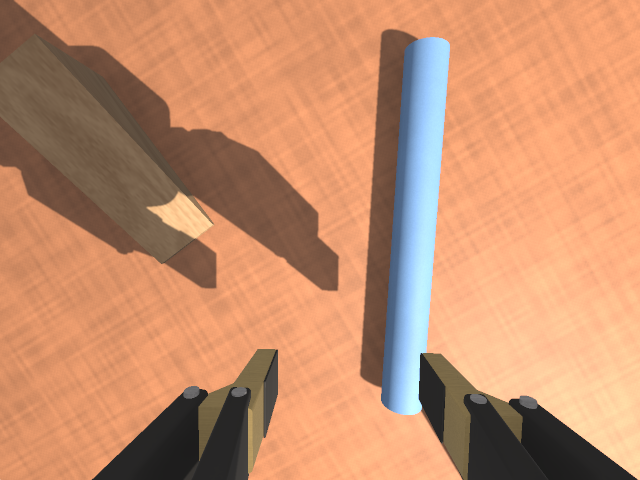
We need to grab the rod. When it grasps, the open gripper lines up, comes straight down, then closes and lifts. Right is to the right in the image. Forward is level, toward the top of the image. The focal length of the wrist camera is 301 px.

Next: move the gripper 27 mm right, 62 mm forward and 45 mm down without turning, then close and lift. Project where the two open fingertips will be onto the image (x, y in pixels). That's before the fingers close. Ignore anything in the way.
(335, 228) and (445, 230)

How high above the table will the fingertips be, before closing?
12 mm

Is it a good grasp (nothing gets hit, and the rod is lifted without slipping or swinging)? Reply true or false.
true
